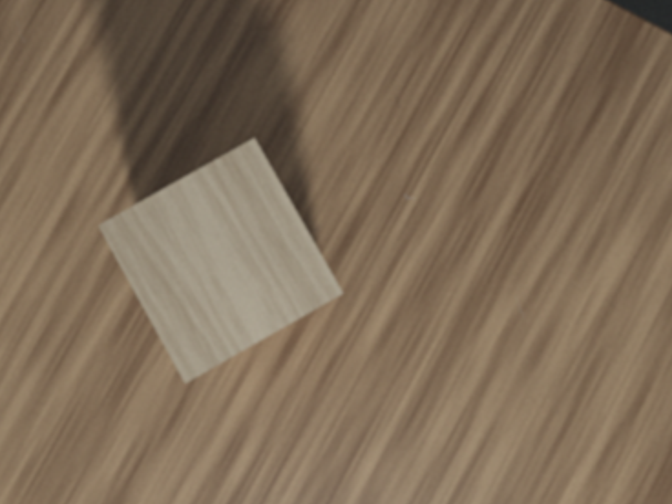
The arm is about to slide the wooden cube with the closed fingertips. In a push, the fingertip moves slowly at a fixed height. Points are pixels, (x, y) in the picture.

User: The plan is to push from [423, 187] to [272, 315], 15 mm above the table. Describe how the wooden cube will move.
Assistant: It slides, and turns clockwise by about 45° (seen from above).
